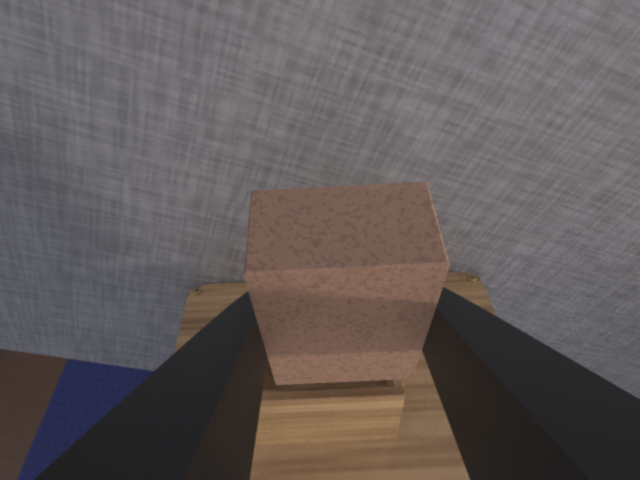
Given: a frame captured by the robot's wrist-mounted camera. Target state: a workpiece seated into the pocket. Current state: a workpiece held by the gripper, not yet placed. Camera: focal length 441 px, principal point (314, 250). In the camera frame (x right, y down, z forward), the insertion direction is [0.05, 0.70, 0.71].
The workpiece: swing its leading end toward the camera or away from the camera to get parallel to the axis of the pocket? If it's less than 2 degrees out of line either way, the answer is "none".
Toward
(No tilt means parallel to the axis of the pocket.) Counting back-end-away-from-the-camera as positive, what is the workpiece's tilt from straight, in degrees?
-6 degrees
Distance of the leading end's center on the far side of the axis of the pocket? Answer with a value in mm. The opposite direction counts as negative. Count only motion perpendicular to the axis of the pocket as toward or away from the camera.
-5
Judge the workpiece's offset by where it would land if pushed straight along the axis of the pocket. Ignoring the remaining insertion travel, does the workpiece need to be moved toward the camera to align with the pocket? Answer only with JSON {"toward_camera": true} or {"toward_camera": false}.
{"toward_camera": false}
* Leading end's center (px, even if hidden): (341, 345)
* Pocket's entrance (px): (320, 350)
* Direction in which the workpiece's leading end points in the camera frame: [0.04, 0.62, 0.78]
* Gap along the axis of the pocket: 10 mm
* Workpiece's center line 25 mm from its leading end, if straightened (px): (341, 303)
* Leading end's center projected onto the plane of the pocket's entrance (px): (341, 360)
